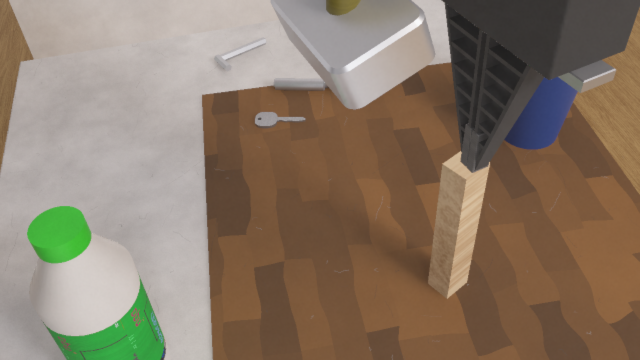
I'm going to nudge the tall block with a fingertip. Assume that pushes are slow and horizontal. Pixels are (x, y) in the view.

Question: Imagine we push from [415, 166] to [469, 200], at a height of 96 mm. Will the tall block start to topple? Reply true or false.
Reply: true
